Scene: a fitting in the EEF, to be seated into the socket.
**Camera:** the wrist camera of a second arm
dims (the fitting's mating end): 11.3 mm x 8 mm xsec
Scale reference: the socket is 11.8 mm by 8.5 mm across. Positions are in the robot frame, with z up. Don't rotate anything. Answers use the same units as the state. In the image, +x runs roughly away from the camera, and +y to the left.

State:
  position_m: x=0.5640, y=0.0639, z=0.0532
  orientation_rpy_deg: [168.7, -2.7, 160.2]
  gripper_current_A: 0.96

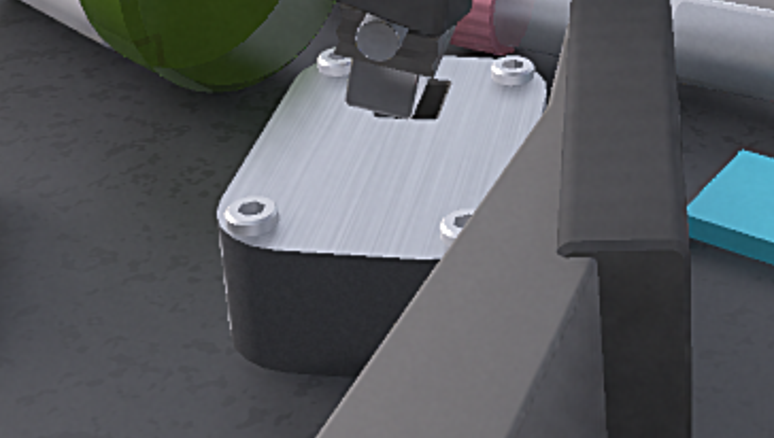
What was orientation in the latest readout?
[168.7, -2.7, 160.2]
